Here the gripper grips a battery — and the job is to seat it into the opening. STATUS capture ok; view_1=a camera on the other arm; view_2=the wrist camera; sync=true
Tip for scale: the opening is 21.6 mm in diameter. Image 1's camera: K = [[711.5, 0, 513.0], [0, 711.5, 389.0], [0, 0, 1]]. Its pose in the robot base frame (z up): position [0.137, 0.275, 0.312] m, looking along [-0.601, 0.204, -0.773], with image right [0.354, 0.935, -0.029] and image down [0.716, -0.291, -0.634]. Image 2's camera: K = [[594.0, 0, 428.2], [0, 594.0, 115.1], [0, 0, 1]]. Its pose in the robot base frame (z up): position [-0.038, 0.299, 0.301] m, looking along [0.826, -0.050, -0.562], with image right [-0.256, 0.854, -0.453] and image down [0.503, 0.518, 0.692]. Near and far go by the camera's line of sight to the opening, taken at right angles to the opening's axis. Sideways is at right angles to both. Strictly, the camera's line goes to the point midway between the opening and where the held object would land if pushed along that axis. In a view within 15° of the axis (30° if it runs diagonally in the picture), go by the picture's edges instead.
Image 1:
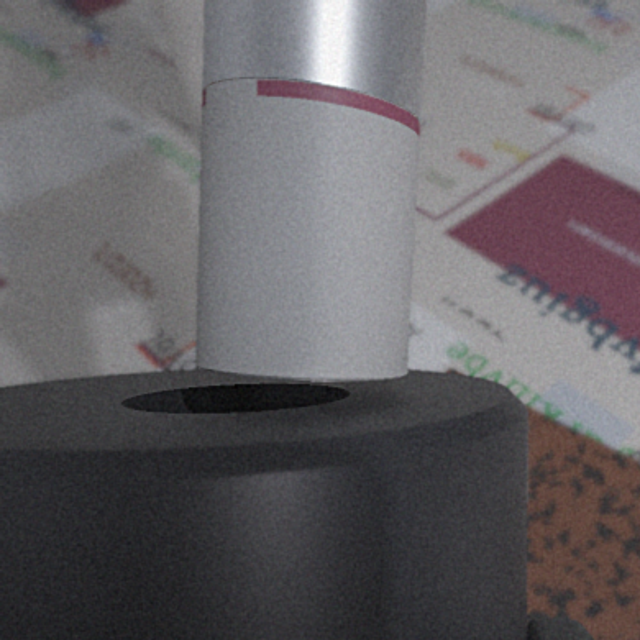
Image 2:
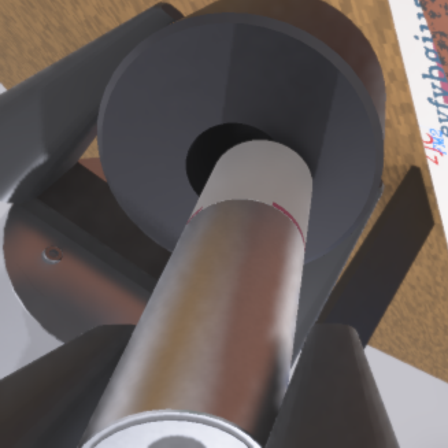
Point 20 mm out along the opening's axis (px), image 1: (232, 193)

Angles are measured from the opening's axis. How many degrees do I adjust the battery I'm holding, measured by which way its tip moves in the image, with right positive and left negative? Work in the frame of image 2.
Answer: 4°

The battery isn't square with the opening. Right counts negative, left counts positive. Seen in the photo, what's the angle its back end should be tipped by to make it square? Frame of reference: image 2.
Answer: 4°
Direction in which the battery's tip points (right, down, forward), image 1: [-0.07, 0.99, 0.10]
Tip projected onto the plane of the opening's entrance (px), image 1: (306, 393)
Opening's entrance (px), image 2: (237, 169)
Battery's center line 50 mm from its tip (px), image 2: (213, 352)
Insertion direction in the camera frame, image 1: [0.00, 0.99, 0.13]
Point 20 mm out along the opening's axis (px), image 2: (209, 214)
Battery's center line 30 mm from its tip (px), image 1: (317, 72)
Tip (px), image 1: (305, 371)
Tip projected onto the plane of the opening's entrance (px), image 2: (264, 180)
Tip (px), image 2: (262, 184)
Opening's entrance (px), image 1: (241, 396)
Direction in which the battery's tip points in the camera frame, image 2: [-0.13, -0.34, 0.93]
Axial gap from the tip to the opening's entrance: 2 mm
